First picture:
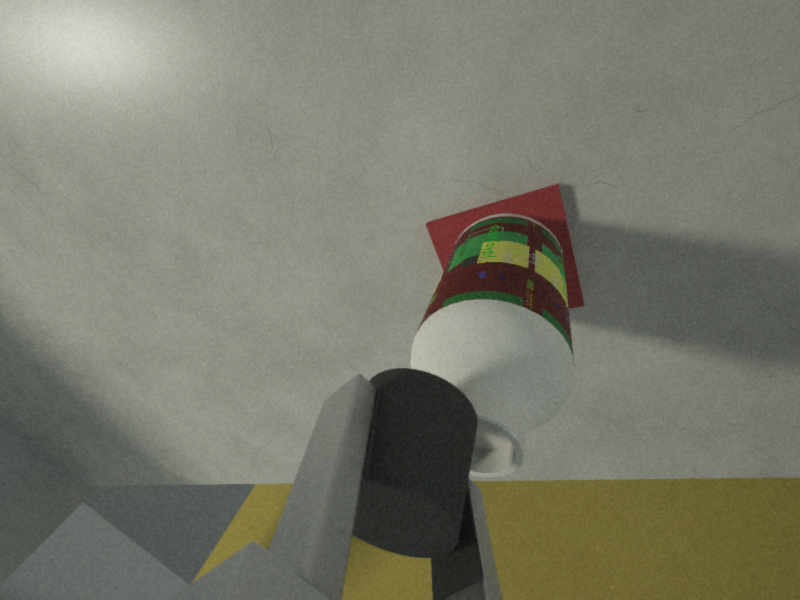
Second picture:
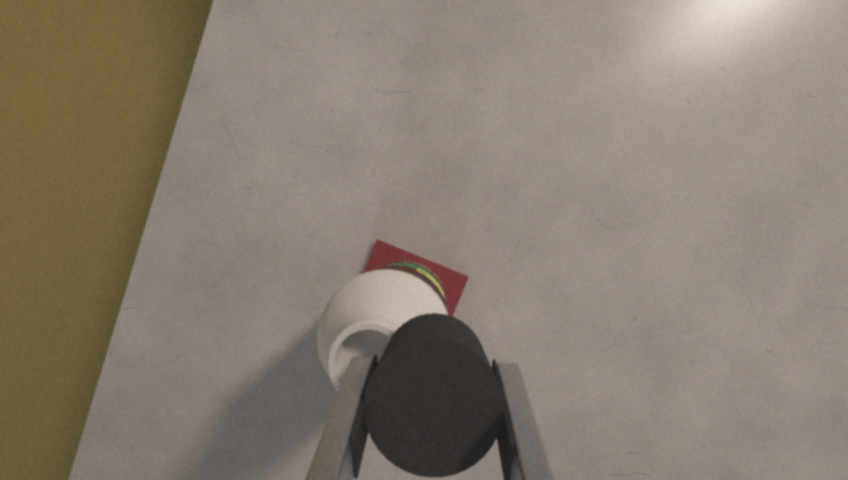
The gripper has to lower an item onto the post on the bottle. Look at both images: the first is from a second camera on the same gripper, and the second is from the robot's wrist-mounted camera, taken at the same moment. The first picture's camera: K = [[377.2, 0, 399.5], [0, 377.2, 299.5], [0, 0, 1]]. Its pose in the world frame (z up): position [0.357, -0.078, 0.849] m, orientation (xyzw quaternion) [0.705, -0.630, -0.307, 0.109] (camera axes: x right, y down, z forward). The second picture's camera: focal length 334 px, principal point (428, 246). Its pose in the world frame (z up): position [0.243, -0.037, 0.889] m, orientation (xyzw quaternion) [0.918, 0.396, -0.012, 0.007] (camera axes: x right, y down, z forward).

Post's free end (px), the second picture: (368, 364)
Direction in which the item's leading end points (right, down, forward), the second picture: [0.03, 0.00, 1.00]
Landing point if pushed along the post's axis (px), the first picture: (421, 402)

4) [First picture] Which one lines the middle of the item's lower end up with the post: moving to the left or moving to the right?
Right

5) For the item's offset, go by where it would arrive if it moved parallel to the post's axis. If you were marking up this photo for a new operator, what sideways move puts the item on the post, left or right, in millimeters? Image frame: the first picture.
Right, 18.2 mm
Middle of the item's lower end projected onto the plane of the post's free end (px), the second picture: (434, 360)
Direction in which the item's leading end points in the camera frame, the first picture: [0.30, -0.54, 0.79]
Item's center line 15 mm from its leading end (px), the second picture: (433, 382)
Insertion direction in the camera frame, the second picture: [0.03, 0.00, 1.00]
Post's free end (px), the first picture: (474, 448)
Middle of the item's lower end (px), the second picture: (434, 363)
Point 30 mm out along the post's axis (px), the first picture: (457, 555)

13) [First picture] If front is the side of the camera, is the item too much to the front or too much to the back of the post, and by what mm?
Too much to the front, 13.2 mm.

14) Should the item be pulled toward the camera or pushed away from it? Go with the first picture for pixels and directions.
pushed
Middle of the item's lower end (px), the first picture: (418, 411)
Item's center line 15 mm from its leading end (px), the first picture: (403, 457)
